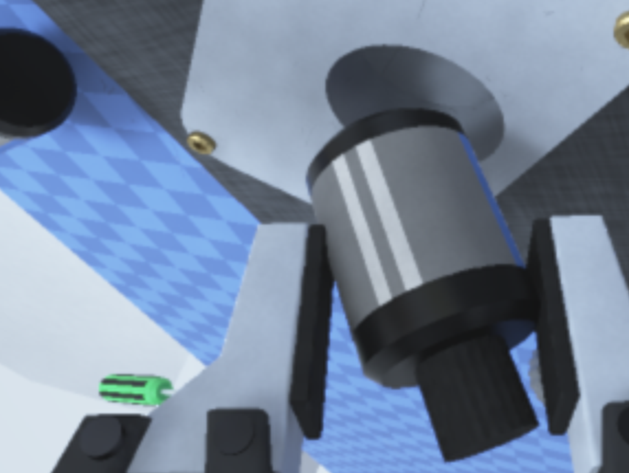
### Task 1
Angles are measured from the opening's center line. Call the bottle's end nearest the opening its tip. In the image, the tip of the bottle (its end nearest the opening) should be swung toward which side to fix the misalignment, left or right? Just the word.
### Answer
right
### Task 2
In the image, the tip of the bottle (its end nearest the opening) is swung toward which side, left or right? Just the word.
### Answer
left
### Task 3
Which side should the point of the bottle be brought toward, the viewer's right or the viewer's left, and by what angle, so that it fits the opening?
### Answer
The viewer's right, 35°
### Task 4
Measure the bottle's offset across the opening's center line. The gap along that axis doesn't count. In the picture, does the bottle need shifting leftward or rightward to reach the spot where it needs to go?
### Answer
It needs shifting rightward.
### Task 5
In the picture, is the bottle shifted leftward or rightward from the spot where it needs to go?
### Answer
It's shifted leftward.
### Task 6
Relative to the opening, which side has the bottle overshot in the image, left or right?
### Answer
Left
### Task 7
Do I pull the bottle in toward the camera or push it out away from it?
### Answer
Pull it in toward the camera, 4 mm.
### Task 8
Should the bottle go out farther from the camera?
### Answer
No
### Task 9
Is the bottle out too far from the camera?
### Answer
Yes
